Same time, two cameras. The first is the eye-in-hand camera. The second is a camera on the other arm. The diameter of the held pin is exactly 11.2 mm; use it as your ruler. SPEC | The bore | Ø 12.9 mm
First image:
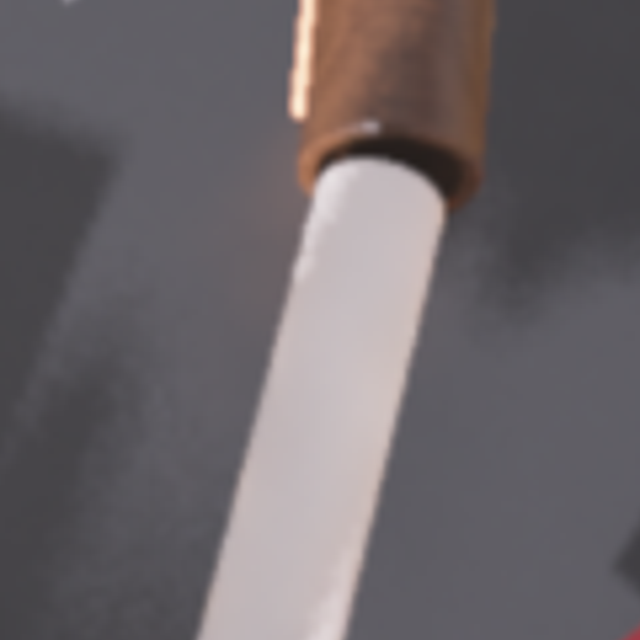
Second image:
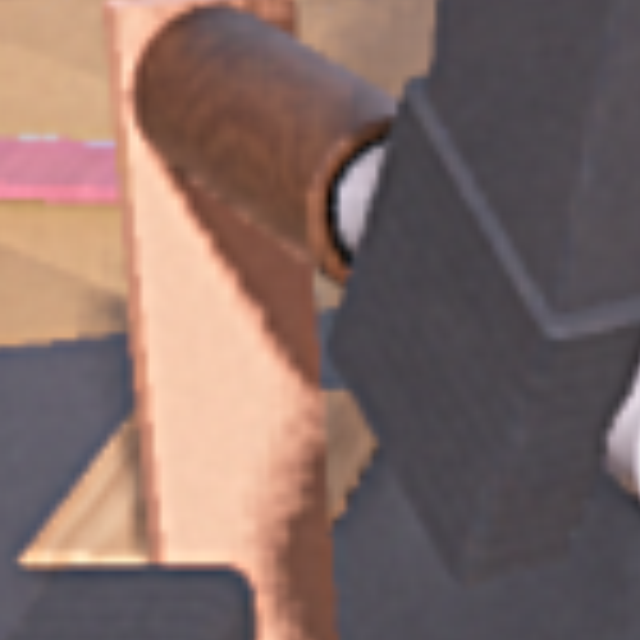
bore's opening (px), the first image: (389, 179)
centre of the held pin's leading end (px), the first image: (379, 203)
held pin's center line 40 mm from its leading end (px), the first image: (277, 611)
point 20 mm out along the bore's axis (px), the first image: (373, 389)
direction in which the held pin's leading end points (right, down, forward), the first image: [0.23, -0.92, 0.31]
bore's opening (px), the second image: (399, 211)
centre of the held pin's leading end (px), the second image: (404, 209)
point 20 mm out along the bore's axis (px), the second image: (496, 274)
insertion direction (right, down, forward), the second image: [-0.51, -0.38, 0.77]
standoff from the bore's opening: 3.0 mm
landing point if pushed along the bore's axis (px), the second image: (390, 200)
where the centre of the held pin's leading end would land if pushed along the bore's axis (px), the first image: (382, 172)

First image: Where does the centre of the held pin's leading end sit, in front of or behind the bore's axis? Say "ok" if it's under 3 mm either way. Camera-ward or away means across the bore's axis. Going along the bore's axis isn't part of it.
ok

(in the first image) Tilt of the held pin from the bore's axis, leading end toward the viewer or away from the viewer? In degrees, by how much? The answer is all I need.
away, 5°

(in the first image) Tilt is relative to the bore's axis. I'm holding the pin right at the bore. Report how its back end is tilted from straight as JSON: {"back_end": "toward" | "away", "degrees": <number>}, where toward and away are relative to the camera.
{"back_end": "toward", "degrees": 5}
